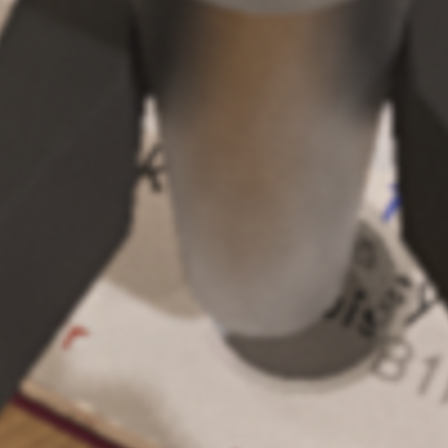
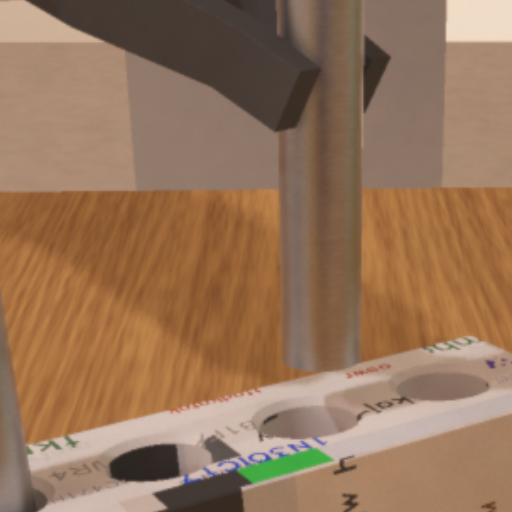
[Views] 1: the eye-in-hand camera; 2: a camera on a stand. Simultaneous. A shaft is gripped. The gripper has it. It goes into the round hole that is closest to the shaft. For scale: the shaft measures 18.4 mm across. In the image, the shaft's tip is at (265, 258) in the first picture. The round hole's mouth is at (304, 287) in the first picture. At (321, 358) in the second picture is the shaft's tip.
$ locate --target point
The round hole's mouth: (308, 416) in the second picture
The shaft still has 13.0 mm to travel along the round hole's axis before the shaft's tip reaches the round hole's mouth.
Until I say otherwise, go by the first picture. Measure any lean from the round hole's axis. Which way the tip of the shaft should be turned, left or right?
It should be turned to the left.
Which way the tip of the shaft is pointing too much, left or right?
It points too much to the right.
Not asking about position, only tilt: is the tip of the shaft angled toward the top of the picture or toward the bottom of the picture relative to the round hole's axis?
Down
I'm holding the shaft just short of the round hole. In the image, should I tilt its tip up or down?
Up
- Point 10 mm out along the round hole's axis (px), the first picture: (309, 272)
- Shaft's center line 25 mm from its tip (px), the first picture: (266, 195)
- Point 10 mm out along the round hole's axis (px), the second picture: (305, 376)
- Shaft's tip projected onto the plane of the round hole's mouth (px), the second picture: (324, 410)
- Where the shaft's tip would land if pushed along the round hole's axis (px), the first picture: (261, 278)
